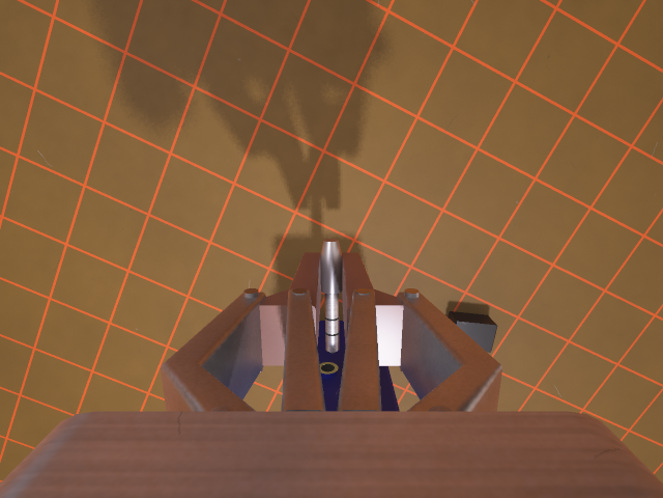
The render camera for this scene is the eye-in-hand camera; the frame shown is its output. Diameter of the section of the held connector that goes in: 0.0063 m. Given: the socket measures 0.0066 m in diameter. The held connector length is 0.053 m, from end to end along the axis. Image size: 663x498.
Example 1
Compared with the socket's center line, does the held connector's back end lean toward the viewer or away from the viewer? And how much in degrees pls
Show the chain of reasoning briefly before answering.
Tip at [332, 350]
50 mm back along its center line: [331, 246]
If it were straight, that would be at [332, 247]
The difference has a component of 0.2 px away from the viewer
At about 0.59 px/mm, that's 0.2 / 0.59 = 0.3 mm
Its back end leans asin(0.3 / 50) = 0° that way
Answer: 0°
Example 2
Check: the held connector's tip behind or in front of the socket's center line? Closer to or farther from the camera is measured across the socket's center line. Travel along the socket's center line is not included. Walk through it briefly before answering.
Tip at [332, 350], socket at [327, 367]
Gap along the axis ≈ 10.9 mm
Pushed straight in, it lands at [332, 371]
Its miss has a component of 3.3 px toward the viewer
Scale that way ≈ 1.19 px/mm
Offset = 3.3 / 1.19 = 2.8 mm
Answer: In front
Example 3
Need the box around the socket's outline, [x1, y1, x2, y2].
[320, 364, 334, 371]
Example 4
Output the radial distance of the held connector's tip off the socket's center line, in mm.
3.6
